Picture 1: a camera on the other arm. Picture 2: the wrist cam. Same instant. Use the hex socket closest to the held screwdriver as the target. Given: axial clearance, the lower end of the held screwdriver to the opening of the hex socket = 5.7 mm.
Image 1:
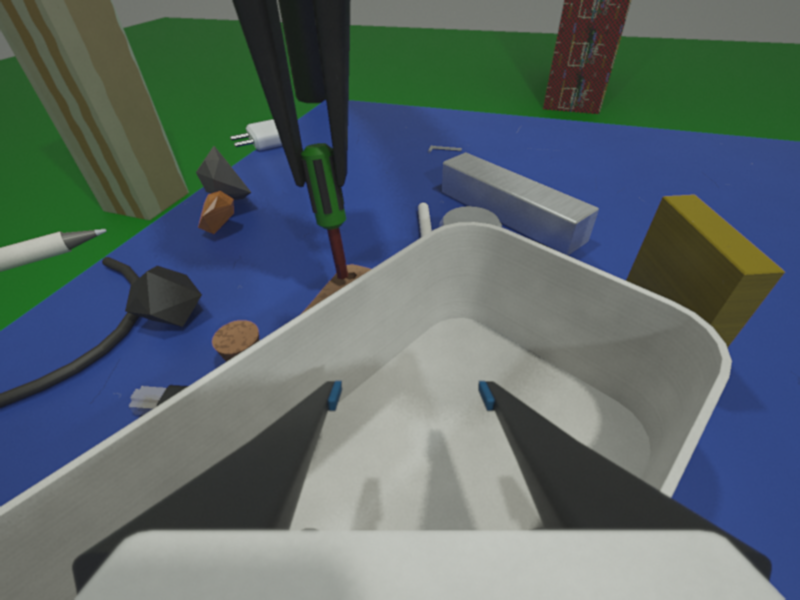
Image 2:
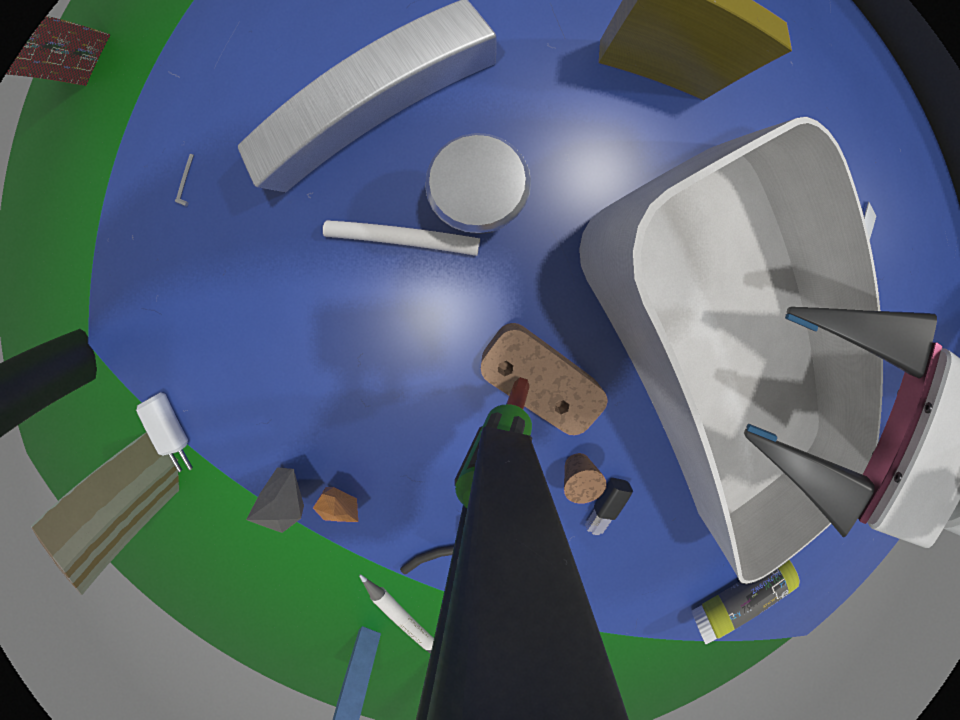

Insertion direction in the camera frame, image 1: [0.02, 0.74, 0.68]
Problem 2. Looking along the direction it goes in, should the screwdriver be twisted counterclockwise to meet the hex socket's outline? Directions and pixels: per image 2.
No.
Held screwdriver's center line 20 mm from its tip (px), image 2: (515, 405)
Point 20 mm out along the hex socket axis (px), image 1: (347, 248)
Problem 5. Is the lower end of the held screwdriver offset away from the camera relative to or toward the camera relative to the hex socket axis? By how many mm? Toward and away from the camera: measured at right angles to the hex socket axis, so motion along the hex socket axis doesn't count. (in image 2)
6.1 mm away
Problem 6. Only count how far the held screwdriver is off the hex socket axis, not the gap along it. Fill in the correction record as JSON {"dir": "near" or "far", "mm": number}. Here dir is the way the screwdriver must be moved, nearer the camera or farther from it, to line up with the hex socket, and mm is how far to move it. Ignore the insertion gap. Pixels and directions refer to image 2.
{"dir": "near", "mm": 6.1}
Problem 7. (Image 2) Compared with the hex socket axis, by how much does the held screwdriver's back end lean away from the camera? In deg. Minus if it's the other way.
0.7
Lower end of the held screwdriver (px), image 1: (343, 277)
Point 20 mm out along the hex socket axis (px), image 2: (507, 385)
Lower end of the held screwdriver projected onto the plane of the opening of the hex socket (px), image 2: (521, 379)
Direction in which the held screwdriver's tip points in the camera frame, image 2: [0.23, -0.36, 0.90]
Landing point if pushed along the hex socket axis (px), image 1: (344, 284)
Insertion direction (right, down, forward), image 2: [0.03, -0.33, 0.95]
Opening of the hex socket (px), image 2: (505, 368)
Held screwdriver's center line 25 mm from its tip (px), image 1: (335, 237)
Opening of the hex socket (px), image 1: (351, 275)
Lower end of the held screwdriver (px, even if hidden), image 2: (522, 383)
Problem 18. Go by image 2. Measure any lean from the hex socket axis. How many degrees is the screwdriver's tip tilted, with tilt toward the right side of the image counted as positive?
12.0°
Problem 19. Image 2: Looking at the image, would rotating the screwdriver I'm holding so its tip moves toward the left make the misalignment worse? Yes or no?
No
